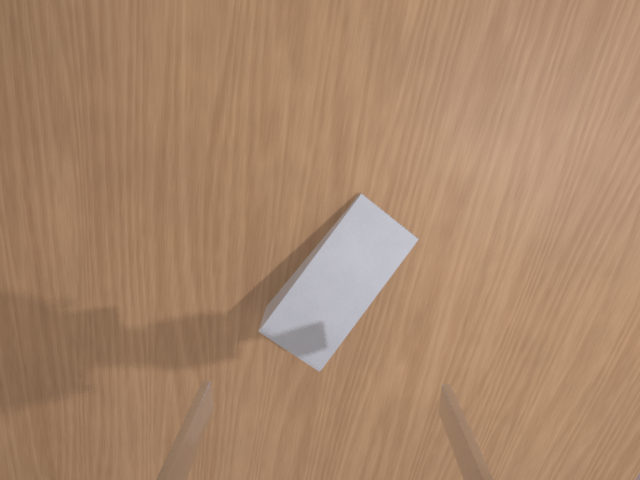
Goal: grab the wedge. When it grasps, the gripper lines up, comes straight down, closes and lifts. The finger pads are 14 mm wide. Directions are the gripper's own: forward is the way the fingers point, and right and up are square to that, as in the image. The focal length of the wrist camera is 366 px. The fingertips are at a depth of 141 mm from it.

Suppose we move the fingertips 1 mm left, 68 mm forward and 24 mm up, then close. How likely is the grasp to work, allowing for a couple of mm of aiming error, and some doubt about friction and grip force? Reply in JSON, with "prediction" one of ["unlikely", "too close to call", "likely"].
{"prediction": "unlikely"}

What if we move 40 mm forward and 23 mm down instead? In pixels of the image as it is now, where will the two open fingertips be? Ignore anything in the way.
(239, 374) and (411, 376)

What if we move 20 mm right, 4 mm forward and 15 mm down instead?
(268, 418) and (483, 421)

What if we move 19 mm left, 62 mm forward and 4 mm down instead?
(211, 318) and (370, 319)

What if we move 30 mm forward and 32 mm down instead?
(237, 402) and (414, 405)
